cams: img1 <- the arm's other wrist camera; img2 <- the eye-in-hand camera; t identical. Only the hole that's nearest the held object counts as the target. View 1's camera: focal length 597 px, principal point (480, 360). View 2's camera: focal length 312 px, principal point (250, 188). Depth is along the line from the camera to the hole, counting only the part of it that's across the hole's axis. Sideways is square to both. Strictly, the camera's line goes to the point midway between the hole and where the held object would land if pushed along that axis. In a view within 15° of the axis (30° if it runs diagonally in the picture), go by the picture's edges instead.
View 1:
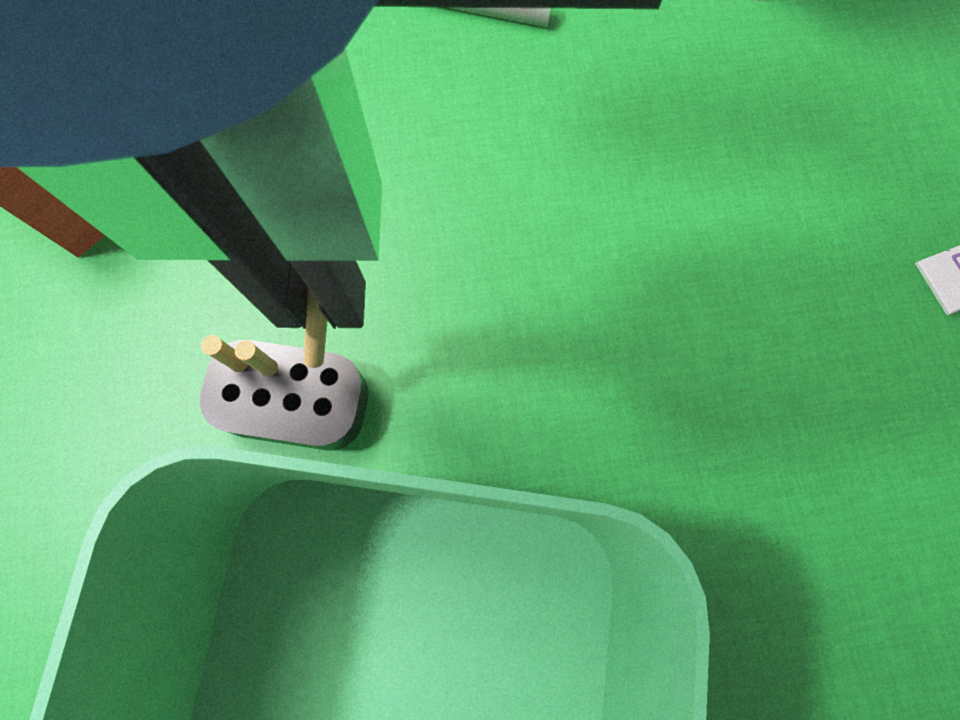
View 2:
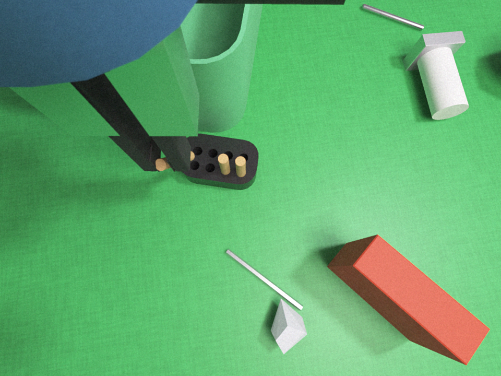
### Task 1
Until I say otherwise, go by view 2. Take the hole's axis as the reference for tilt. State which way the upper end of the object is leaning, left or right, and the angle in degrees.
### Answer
Left, 25 degrees
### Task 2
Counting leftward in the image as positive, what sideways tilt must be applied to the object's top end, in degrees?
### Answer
-25°
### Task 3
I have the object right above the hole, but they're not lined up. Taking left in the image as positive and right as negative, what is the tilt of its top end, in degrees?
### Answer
25°
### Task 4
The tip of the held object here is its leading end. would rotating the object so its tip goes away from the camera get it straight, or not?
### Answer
no
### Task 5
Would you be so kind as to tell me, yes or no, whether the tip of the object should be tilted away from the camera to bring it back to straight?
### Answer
No
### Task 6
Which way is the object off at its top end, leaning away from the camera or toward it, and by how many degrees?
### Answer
Toward the camera, 19°
